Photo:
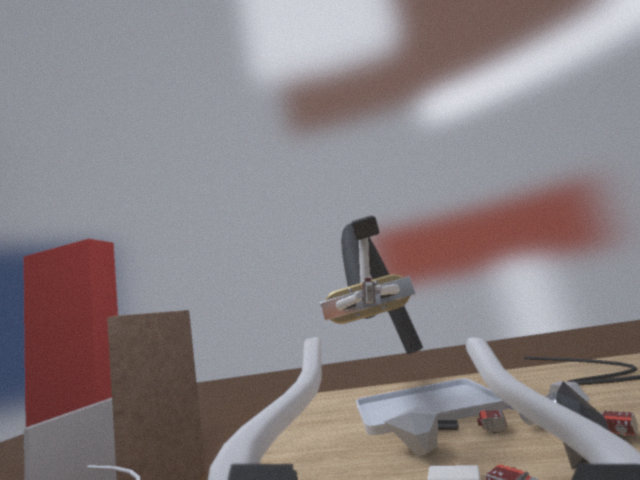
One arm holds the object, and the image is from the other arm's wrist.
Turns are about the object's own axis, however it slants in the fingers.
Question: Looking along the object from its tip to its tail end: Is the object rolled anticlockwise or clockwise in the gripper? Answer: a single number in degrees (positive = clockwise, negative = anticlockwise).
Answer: 15
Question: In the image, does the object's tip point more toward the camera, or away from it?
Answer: Toward
